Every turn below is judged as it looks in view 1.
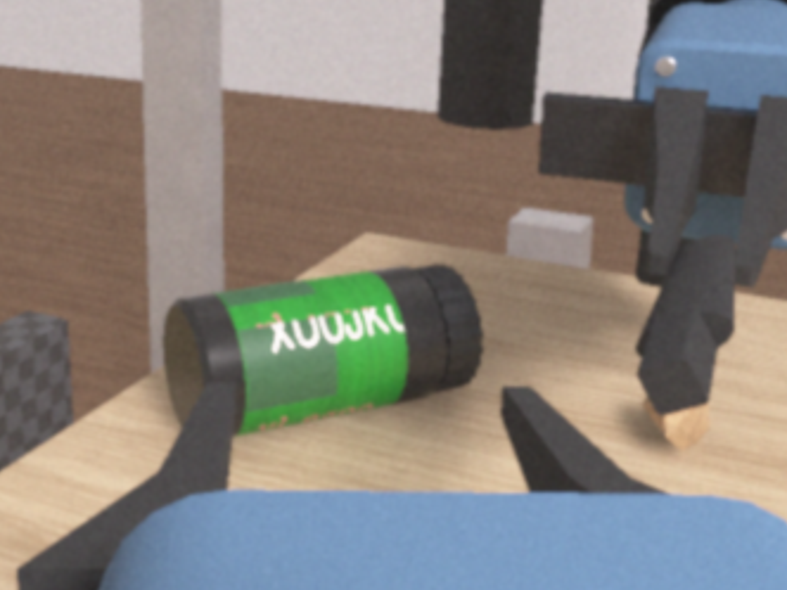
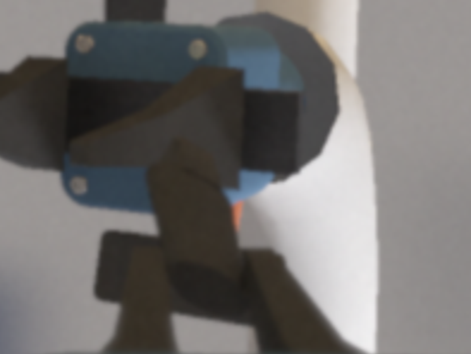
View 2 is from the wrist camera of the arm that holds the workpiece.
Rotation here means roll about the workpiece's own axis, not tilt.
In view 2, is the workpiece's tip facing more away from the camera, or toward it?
away

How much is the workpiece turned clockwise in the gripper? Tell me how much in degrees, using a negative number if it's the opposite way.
-30

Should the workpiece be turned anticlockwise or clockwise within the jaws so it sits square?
clockwise
